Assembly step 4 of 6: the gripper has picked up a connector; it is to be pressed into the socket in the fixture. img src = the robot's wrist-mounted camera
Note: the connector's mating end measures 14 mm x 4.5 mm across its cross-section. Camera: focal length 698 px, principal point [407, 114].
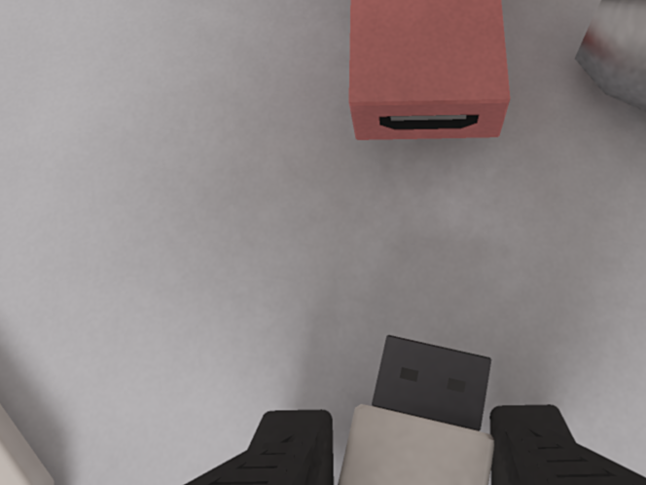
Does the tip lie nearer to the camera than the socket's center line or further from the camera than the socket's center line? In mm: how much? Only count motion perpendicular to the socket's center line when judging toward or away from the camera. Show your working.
Tip at [438, 347], socket at [428, 122]
Gap along the axis ≈ 31.6 mm
Pushed straight in, it lands at [430, 130]
Its miss has a component of 8.4 px further from the camera
Scale that way ≈ 2.69 px/mm
Offset = 8.4 / 2.69 = 3.1 mm
Answer: 3.1 mm further

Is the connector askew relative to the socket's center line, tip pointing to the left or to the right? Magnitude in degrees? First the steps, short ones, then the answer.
Tip at [438, 347]
10 mm back along its center line: [423, 428]
If it were straight, that would be at [441, 429]
The difference has a component of 18.0 px to the left
At about 7.84 px/mm, that's 18.0 / 7.84 = 2.3 mm
Its tail end leans asin(2.3 / 10) = 13° that way, so its tip points to the right
Answer: 13° right

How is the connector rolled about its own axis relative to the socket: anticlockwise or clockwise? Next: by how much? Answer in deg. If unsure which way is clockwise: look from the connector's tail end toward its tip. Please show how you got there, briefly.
Across its tip, its midline runs from [387, 336] to [490, 359]
Matched to the socket, that would run from [387, 336] to [490, 359]
So it's rolled about 0°
Answer: 0°

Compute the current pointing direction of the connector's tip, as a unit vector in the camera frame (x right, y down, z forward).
[0.21, -0.89, 0.41]

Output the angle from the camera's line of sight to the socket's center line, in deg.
66
